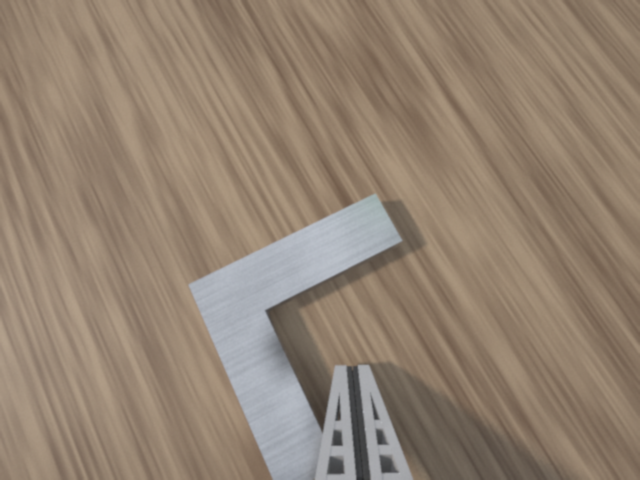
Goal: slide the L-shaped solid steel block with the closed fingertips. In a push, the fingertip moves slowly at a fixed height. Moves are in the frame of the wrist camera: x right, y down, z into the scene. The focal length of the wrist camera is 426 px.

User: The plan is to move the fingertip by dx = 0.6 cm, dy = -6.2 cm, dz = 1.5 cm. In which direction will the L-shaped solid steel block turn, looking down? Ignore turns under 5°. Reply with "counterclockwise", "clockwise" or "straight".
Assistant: counterclockwise

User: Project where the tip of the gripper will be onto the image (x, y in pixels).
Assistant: (365, 193)

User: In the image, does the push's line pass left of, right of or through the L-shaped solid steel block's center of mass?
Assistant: Right of it

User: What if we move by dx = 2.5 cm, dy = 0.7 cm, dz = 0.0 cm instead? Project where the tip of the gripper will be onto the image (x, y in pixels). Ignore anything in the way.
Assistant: (427, 393)

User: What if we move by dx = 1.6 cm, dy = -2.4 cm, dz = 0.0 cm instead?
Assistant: (399, 302)
